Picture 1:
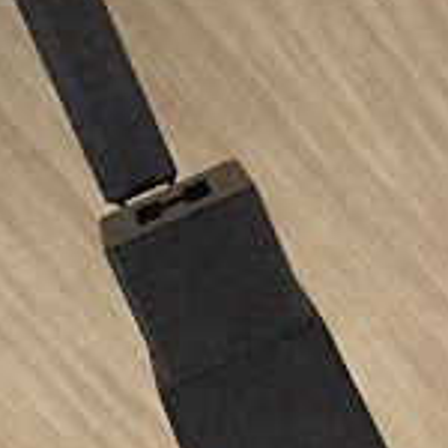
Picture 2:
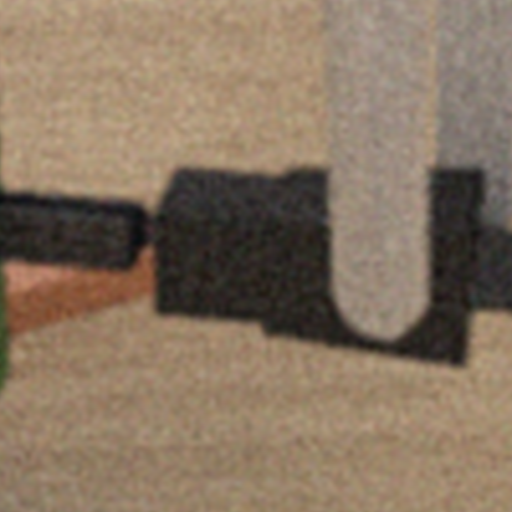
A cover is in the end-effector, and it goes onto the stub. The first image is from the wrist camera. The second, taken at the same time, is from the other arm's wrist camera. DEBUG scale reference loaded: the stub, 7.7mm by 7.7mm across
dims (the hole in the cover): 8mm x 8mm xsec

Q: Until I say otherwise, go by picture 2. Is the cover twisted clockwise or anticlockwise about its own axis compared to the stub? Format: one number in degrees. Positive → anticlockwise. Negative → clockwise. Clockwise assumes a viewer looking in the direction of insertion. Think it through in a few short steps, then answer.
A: Across its leading end, its midline runs from (164, 186) to (166, 291)
Matched to the stub, that would run from (164, 186) to (166, 291)
So it's rolled about 0°
Answer: 0

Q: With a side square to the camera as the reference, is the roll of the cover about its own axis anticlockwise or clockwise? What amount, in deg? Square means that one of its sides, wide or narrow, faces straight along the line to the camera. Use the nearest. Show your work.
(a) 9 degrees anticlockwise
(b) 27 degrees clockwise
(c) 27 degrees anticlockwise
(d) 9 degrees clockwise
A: Across its leading end, its midline runs from (164, 186) to (166, 291)
Square to the camera, that would run from (170, 181) to (159, 298)
So it's rolled about 27° anticlockwise
Answer: c

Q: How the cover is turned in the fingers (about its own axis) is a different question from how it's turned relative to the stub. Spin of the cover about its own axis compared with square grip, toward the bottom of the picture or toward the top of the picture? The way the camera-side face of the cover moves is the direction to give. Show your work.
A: Across its leading end, its midline runs from (164, 186) to (166, 291)
Square in the fingers, that would run from (163, 189) to (167, 288)
So it's rolled about 5° toward the top of the picture
Answer: up

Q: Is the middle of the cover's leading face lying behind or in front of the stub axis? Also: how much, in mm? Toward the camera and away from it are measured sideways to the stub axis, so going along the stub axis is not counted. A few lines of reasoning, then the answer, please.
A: Picture 2: leading end at (165, 239), stub at (145, 237)
Picture 1: leading end at (172, 202), stub at (145, 192)
Let g be the gap along the axis, d the offset away from picture 2's camera, and s the offset downward in picture 2
s ≈ 0.0 mm
In picture 2 it looks 2.8 mm out along the axis: 0.98 g + 0.22 d = 2.8
In picture 1 it looks 2.2 mm across the axis (right is positive): 0.89 d - 0.45 s = 2.2
Solving: g = 2.3 mm, d = 2.5 mm
Answer: behind, 2.5 mm

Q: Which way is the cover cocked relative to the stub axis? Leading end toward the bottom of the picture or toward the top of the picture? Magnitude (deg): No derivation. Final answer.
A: 0 degrees
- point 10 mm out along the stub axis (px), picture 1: (184, 280)
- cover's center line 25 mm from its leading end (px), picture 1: (266, 413)
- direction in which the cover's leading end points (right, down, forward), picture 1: [-0.40, -0.86, -0.32]
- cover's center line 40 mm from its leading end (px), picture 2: (452, 264)
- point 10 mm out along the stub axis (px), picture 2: (216, 244)
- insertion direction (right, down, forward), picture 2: [-0.99, -0.08, 0.12]
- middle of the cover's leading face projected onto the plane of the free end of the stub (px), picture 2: (149, 238)
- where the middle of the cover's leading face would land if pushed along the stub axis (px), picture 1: (163, 181)
